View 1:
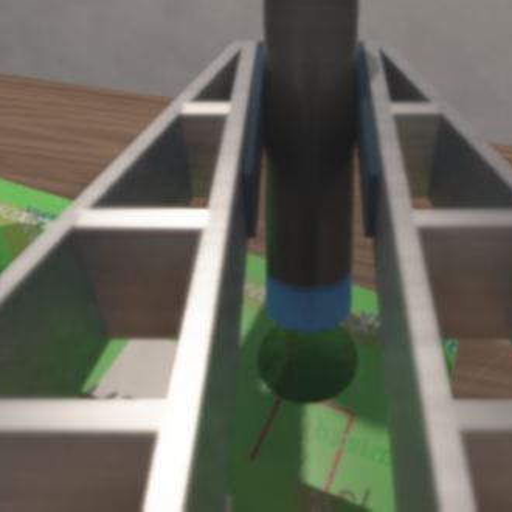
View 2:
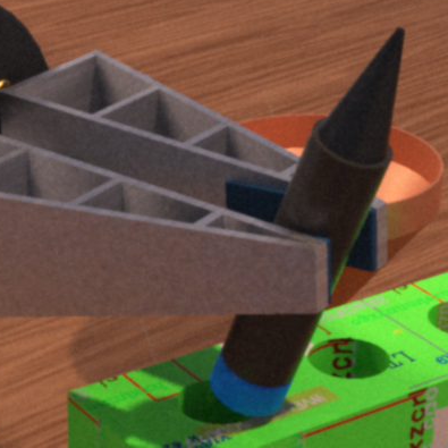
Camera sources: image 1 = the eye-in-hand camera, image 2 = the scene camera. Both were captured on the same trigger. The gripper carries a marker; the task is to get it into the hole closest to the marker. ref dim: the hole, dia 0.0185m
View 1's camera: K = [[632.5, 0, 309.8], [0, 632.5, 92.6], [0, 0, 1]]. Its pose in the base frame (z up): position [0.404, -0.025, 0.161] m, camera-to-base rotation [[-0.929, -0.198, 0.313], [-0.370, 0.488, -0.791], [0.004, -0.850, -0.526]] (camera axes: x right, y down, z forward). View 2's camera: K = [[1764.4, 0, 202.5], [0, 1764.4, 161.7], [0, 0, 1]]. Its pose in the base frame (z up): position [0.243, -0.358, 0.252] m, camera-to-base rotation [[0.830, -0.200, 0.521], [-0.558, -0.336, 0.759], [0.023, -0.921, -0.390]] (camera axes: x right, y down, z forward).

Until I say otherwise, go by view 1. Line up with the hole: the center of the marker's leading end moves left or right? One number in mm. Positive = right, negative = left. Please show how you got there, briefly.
Leading end at (308, 310), hole at (307, 356)
Gap along the axis ≈ 4.7 mm
Pushed straight in, it lands at (308, 326)
Its miss has a component of 0.9 px right
Scale that way ≈ 5.34 px/mm
Offset = 0.9 / 5.34 = 0.2 mm
Answer: -0.2

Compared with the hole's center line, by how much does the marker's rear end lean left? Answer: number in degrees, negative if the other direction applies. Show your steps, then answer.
Leading end at (308, 310)
50 mm back along its center line: (310, 45)
If it were straight, that would be at (309, 81)
The difference has a component of 1.5 px right
At about 6.31 px/mm, that's 1.5 / 6.31 = 0.2 mm
Its rear end leans asin(0.2 / 50) = 0° that way
Answer: 0

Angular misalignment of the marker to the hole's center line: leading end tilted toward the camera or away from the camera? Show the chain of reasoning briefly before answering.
If it were straight, the marker would be seen about 39° from end-on
It's seen about 59° from end-on
Its rear end leans 59 - 39 = 20° away from the camera, so its leading end points toward the camera
Answer: toward

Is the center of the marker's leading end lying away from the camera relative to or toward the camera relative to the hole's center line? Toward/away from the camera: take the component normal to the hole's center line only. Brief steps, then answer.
View 1: leading end at (308, 310), hole at (307, 356)
View 2: leading end at (245, 392), hole at (219, 401)
Let g be the gap along the axis, d the offset away from view 1's camera, and s the offset to the right in view 1
s ≈ 0.2 mm
In view 1 it looks 8.0 mm out along the axis: 0.58 g + 0.81 d = 8.0
In view 2 it looks 2.1 mm out along the axis: 0.86 g - 0.28 d - 0.43 s = 2.1
Solving: g = 4.7 mm, d = 6.5 mm
Answer: away
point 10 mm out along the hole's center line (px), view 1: (307, 320)
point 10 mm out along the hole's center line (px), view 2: (220, 360)
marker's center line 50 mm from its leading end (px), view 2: (324, 207)
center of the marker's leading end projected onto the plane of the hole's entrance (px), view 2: (244, 411)

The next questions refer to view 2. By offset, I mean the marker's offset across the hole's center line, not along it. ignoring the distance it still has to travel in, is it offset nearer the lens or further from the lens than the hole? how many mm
nearer the lens, 3.6 mm

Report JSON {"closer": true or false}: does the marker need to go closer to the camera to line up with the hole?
{"closer": false}

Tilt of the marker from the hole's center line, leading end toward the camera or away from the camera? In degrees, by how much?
away, 11°

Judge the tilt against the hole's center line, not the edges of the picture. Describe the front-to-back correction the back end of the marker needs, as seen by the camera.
Leaning away from the camera
